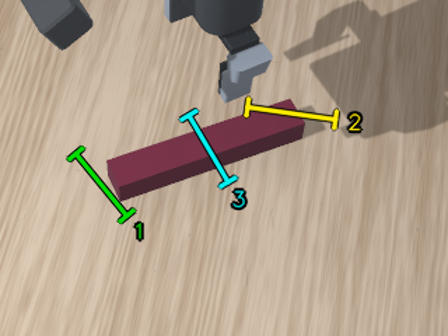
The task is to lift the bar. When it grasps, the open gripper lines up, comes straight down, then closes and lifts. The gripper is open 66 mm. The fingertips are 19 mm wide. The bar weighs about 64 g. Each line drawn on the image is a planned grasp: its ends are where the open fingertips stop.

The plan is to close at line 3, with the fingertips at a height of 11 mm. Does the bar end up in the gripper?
Yes.
